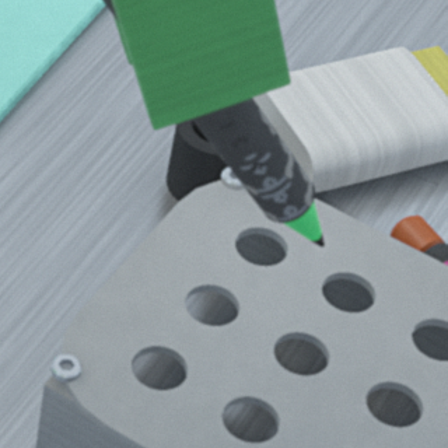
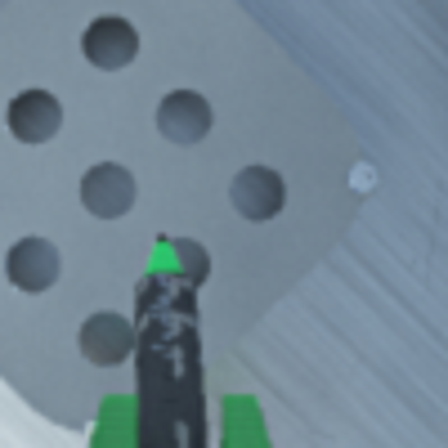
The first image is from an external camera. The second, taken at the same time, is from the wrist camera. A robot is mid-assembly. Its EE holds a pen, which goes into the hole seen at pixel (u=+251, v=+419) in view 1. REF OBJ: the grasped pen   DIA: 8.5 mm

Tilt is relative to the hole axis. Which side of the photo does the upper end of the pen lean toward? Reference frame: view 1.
The left.

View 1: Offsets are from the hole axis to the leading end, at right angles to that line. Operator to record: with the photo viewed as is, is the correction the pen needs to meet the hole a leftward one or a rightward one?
Leftward

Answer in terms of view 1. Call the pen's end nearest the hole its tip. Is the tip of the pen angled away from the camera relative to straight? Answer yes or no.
yes

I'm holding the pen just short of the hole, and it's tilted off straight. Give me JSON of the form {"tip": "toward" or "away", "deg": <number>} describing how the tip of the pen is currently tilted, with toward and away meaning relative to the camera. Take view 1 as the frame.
{"tip": "away", "deg": 19.4}

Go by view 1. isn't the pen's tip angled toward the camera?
no

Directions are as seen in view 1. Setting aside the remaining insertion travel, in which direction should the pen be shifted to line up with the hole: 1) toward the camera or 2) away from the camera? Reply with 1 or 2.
1
